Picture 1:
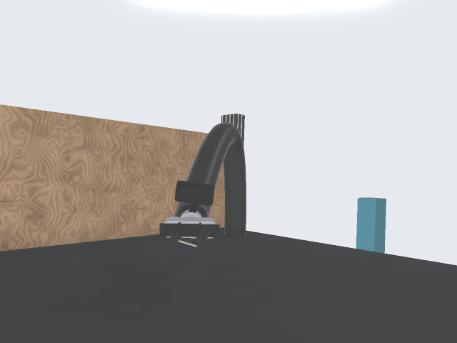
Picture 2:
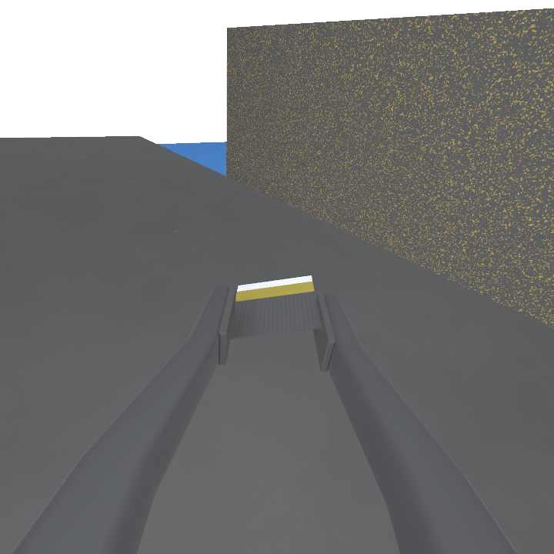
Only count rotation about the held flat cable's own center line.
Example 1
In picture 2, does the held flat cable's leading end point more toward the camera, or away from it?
Away
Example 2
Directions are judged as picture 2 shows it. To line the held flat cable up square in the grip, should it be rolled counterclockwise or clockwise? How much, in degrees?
Clockwise, 15°
